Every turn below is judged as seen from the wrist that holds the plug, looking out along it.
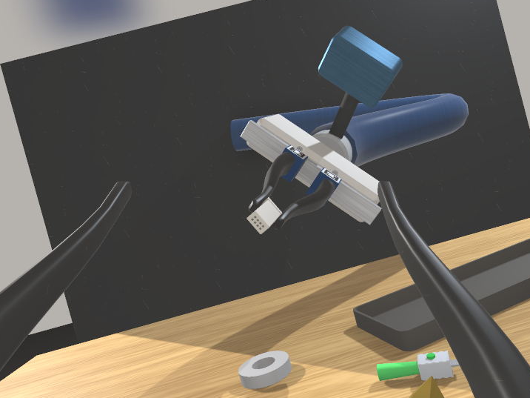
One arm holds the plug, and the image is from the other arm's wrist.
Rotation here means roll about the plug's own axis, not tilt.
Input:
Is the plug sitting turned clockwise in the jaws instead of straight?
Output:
no
